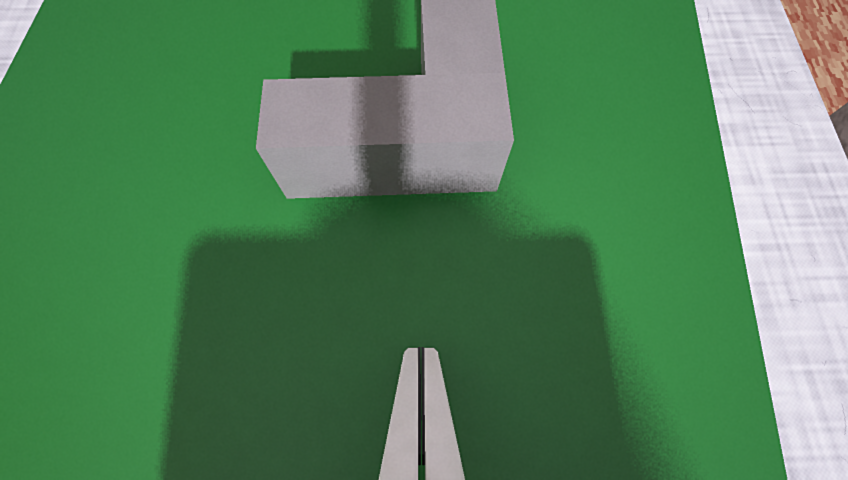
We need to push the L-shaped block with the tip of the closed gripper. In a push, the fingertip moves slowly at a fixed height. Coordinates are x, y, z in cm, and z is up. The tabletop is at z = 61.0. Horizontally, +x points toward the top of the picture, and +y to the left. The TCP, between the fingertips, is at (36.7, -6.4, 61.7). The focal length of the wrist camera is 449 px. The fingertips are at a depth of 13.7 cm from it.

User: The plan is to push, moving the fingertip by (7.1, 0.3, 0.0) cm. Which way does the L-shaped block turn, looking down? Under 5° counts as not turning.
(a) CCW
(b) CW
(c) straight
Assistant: c

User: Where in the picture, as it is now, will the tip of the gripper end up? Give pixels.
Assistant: (412, 153)

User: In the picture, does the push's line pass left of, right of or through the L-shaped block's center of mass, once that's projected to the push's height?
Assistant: Through it
